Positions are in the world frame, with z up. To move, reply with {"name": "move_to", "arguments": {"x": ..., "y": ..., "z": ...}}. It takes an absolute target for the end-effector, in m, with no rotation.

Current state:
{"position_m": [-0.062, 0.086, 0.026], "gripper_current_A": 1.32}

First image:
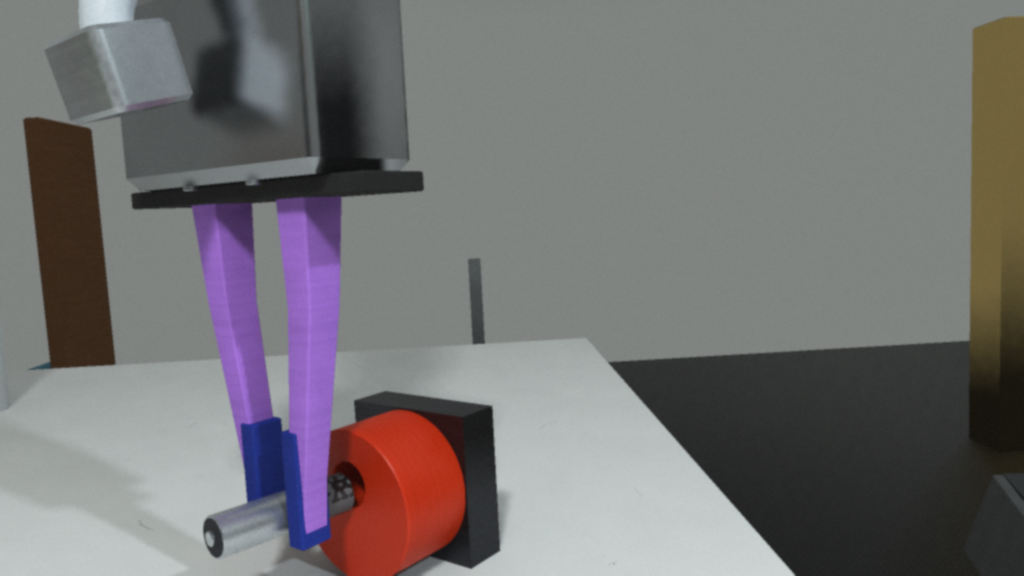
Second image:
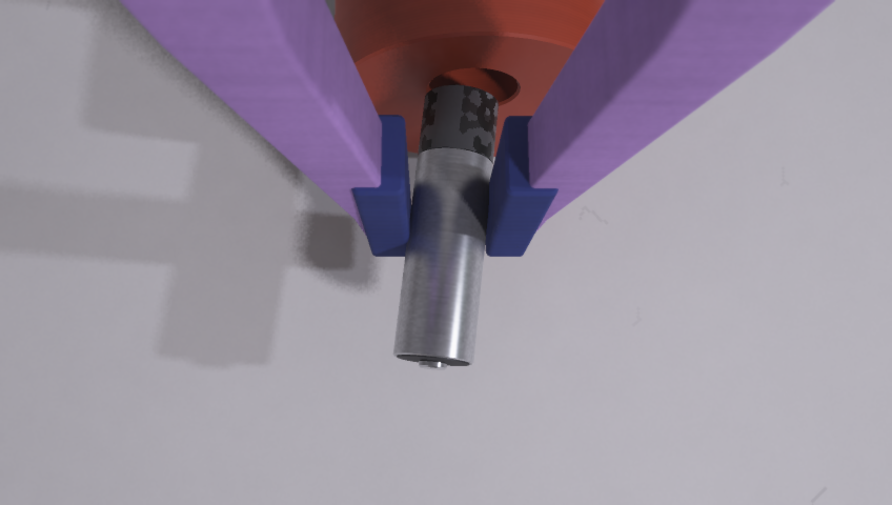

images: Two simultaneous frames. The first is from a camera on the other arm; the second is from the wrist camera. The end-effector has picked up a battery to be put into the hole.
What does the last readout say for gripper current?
1.32 A
